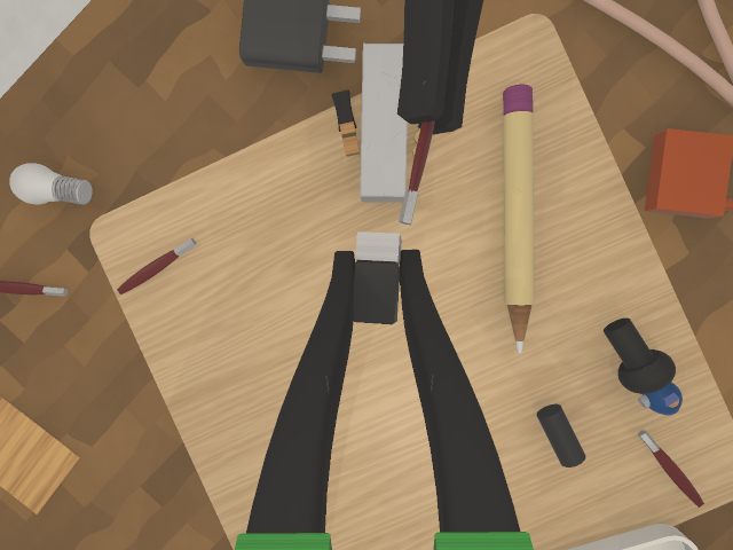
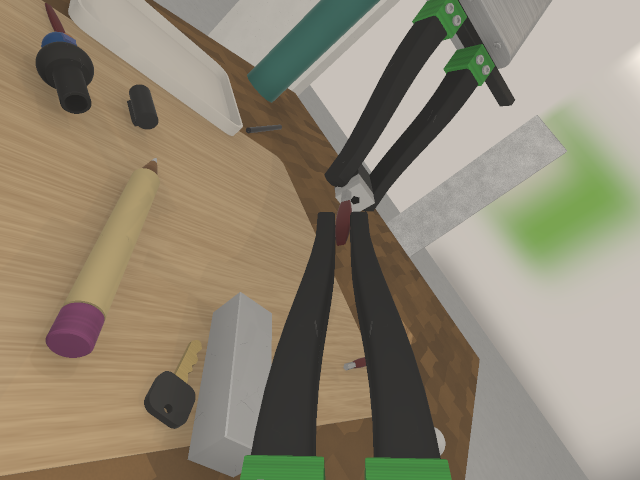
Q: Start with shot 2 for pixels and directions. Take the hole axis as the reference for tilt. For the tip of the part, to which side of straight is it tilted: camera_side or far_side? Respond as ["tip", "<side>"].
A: ["tip", "far_side"]

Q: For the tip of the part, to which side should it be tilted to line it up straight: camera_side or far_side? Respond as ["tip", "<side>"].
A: ["tip", "camera_side"]

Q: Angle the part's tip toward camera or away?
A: toward

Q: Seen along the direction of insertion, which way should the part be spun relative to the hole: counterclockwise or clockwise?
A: It should be spun counterclockwise.

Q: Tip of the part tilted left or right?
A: Right

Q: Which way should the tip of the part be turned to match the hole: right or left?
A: Left

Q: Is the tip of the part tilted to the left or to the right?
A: The tip is tilted to the right.

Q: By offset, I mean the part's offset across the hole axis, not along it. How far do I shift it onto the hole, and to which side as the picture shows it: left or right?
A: 4.0 mm to the right

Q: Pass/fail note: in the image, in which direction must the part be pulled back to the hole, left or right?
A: Right

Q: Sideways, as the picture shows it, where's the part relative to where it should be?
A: Too far left

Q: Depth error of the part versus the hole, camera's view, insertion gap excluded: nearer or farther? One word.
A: nearer
